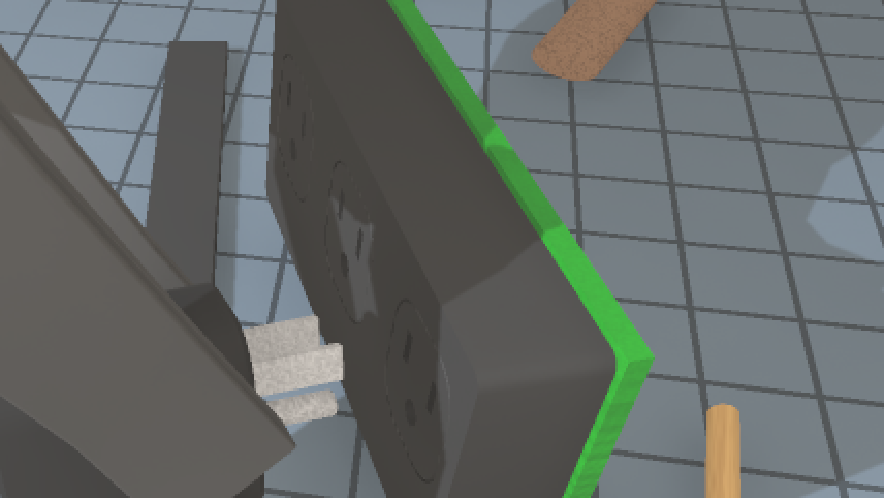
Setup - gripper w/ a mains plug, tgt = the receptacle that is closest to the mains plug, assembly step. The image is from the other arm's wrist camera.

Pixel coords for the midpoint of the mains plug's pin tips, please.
(332, 372)
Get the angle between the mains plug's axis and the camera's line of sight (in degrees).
75°
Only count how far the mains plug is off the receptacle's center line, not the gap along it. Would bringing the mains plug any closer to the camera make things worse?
Yes
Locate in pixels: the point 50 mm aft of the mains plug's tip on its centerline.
(52, 429)
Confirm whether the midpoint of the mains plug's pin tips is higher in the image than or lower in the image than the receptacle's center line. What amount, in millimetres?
higher, 5.7 mm
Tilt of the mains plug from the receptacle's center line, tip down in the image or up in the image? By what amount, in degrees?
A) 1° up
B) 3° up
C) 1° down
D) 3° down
B
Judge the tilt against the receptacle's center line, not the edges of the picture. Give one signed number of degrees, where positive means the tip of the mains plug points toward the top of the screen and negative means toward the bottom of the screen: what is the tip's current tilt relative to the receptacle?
3
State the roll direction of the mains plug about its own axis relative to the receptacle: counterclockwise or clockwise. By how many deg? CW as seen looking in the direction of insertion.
counterclockwise, 21°
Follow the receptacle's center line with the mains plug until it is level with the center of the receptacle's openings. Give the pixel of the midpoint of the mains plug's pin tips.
(421, 358)
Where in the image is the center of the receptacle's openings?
(415, 391)
